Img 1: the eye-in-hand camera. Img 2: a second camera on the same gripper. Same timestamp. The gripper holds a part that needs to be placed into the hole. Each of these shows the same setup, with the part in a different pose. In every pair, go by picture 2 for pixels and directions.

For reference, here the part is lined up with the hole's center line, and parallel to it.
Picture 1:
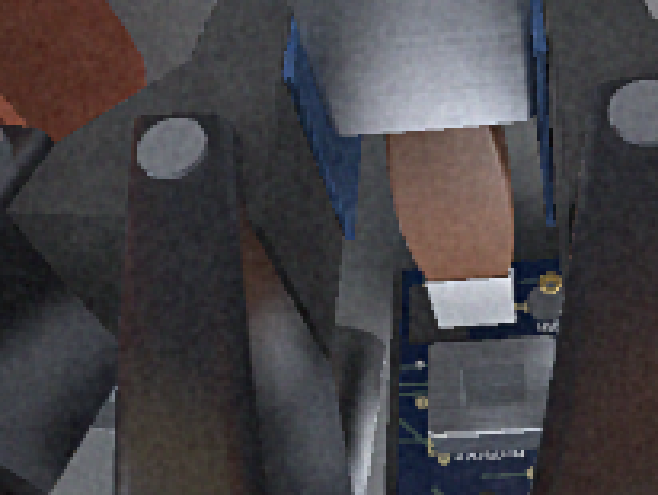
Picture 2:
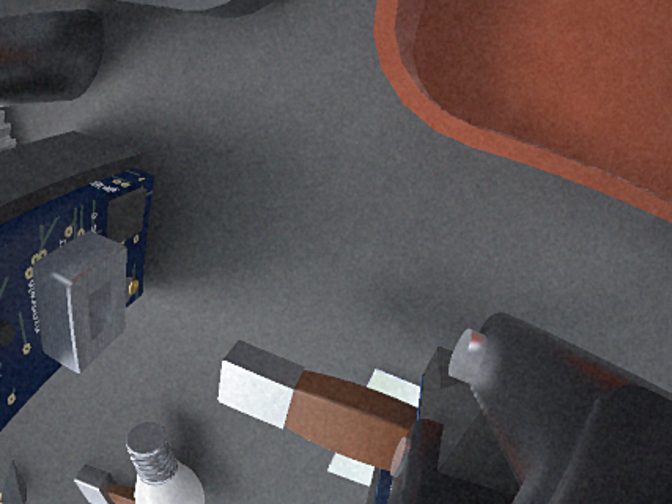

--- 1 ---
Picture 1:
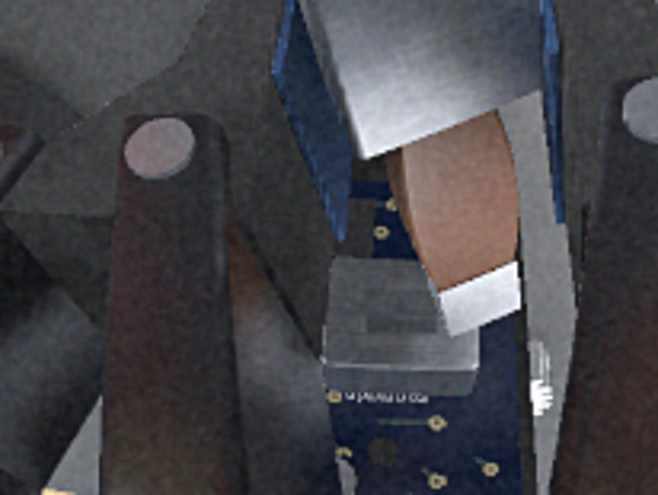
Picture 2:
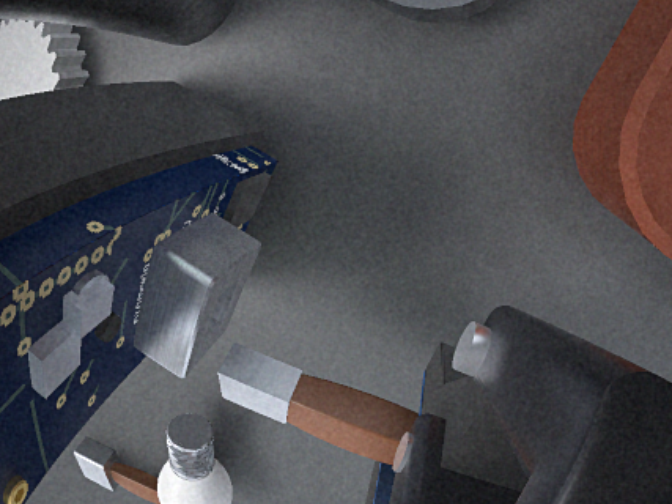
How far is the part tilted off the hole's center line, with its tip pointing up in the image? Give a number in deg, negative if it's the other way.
-8
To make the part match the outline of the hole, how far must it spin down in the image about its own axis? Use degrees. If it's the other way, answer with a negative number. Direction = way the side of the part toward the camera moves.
-22
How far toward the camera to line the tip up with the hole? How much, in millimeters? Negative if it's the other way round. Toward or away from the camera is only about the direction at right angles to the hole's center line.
5.2
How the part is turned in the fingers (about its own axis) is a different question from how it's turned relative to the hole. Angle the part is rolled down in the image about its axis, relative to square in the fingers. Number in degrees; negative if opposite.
22
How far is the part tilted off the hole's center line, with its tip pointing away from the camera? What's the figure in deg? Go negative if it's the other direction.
6
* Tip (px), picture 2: [227, 370]
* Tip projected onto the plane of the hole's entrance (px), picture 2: [203, 355]

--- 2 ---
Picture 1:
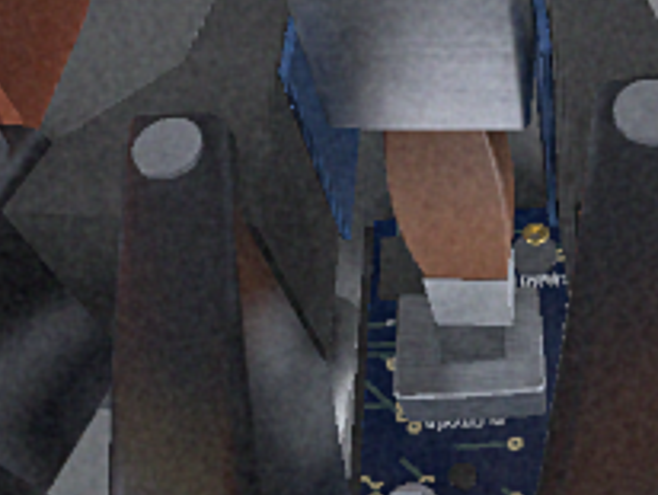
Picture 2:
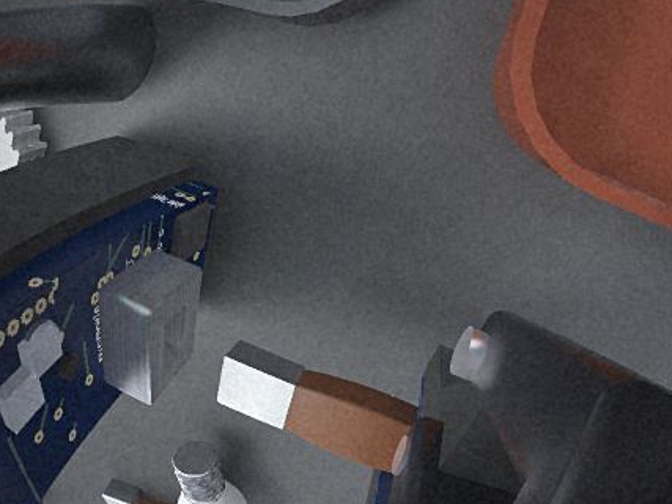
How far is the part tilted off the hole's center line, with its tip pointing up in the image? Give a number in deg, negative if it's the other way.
0
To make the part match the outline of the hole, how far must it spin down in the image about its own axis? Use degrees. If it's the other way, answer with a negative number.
7
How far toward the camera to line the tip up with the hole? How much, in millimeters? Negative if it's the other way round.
1.5
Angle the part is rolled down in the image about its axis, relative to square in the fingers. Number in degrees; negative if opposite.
-7
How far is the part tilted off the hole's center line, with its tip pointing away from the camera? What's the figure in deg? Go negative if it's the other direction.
0
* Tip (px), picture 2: [227, 370]
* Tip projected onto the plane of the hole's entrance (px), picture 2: [174, 346]

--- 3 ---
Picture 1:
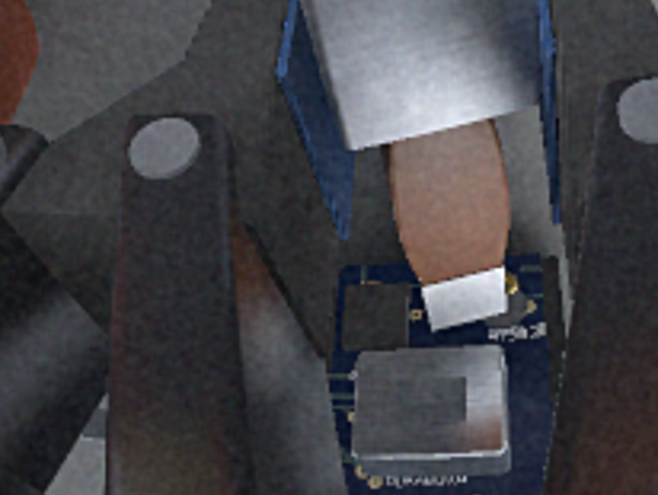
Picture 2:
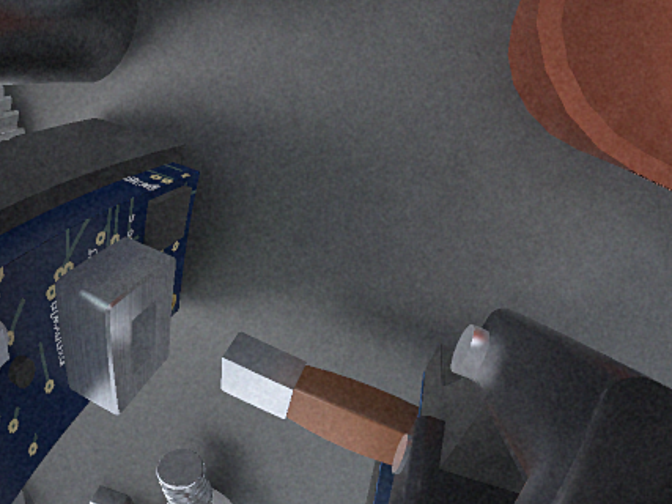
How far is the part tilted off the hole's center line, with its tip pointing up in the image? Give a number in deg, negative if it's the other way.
2
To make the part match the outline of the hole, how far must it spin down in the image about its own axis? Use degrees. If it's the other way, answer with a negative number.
-13
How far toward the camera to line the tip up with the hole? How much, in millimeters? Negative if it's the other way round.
10.1
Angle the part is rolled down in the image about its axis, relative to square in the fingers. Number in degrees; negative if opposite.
13
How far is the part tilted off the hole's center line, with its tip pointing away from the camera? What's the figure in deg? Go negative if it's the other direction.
-1
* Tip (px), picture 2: [229, 361]
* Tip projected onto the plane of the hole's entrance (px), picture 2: [173, 335]

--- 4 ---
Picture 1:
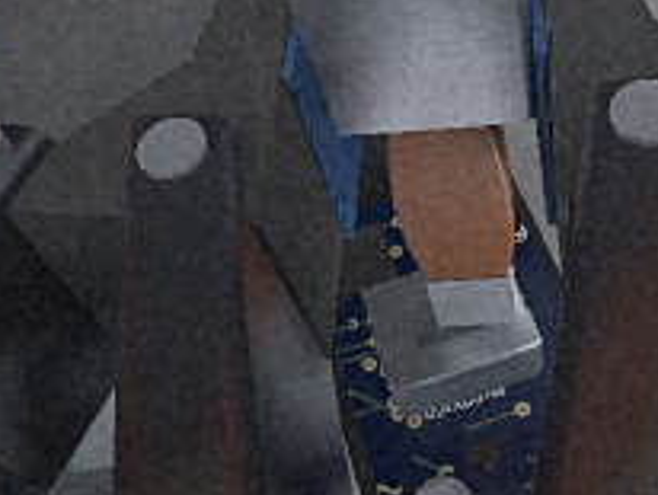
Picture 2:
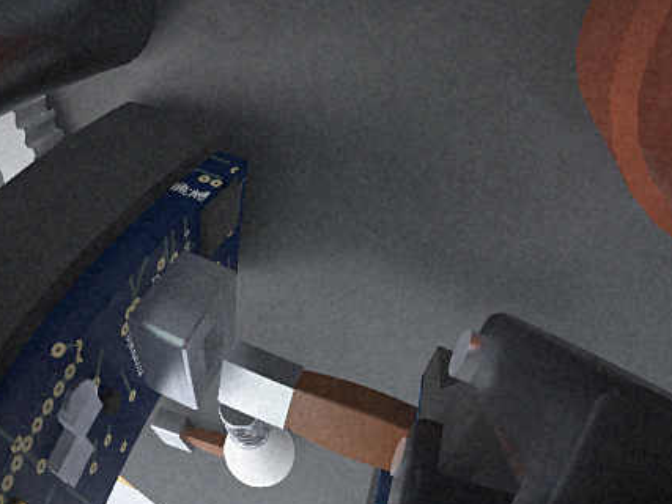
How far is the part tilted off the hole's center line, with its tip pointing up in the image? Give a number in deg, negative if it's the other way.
0
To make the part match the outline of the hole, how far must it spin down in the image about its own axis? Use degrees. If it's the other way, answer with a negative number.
18
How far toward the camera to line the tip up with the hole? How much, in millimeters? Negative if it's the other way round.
2.5
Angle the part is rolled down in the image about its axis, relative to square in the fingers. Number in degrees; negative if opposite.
0
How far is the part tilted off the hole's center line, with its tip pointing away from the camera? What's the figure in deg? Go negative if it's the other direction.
0
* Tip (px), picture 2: [227, 370]
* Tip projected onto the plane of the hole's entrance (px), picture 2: [211, 363]
